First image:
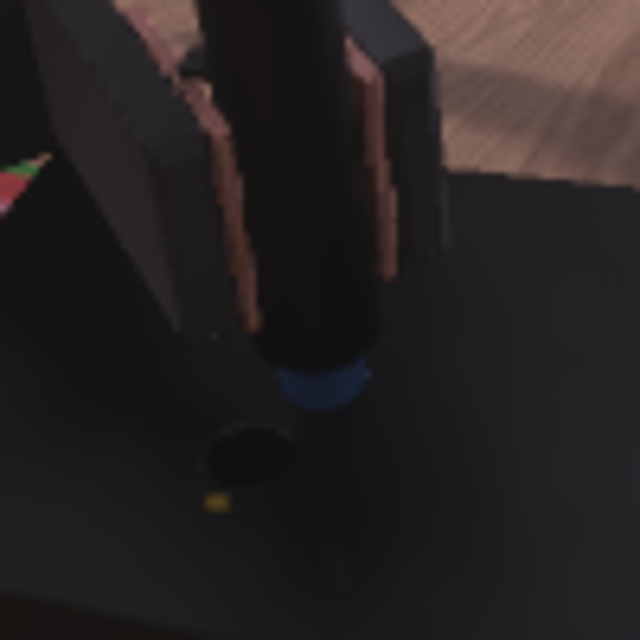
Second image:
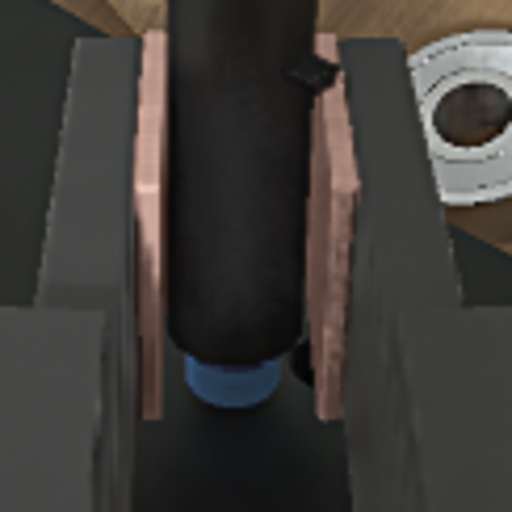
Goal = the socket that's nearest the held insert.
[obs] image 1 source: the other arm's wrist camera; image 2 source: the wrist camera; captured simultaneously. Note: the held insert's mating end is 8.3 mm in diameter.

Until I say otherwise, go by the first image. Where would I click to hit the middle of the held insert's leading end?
[324, 380]
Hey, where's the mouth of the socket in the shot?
[248, 453]
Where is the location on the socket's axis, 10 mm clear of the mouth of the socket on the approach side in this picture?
[233, 371]
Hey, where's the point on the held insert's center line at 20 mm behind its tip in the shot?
[300, 220]
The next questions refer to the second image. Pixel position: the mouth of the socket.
[338, 357]
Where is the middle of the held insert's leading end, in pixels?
[232, 378]
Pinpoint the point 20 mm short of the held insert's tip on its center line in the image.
[237, 204]
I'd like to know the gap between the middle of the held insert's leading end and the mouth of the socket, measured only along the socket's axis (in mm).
1.7
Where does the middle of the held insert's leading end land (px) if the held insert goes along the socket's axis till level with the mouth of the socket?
[232, 391]
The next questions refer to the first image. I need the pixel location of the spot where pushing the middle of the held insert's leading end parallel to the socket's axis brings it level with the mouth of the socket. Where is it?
[326, 394]
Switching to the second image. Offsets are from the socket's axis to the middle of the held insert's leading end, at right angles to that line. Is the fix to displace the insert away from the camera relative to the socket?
Yes
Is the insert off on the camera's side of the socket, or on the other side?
the camera's side
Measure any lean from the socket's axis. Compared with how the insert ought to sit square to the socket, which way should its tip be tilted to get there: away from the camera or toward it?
Away from the camera
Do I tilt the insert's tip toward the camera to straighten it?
No.
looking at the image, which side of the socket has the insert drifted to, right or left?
left
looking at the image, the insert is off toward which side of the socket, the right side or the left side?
the left side
